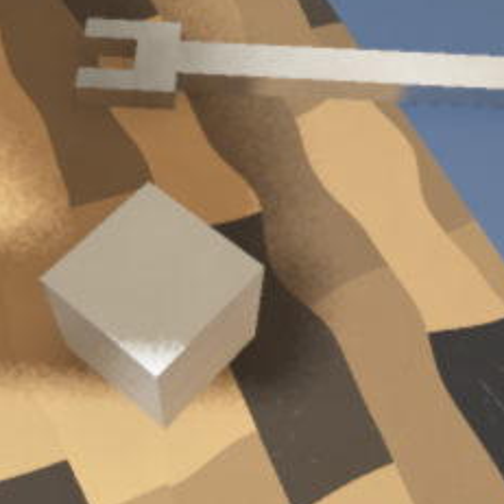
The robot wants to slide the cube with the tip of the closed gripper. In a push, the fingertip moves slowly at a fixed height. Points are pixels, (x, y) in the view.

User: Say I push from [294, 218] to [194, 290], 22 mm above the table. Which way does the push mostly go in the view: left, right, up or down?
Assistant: left

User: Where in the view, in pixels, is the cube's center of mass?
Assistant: [157, 310]

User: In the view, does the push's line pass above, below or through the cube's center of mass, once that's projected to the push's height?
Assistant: Through it

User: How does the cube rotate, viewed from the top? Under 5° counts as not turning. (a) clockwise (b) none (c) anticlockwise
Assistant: b
